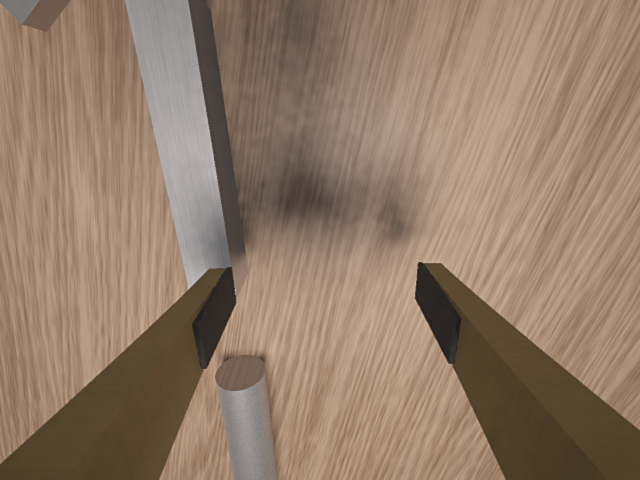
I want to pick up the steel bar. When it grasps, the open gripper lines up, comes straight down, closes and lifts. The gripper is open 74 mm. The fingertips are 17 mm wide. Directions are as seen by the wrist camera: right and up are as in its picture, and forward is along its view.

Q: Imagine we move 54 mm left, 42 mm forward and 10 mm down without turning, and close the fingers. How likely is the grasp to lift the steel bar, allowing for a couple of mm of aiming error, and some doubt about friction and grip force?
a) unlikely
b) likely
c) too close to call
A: c

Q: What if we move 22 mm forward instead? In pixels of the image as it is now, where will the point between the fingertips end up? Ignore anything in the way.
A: (324, 276)

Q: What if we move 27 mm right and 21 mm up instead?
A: (392, 232)
